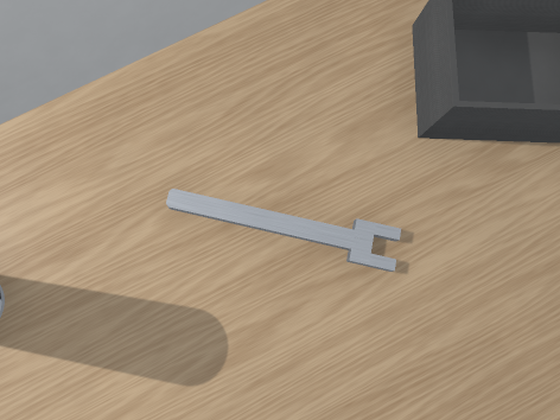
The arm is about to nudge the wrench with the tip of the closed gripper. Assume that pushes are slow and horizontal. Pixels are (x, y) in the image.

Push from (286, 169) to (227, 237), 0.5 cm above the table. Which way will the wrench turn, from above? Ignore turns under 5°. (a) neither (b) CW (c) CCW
c
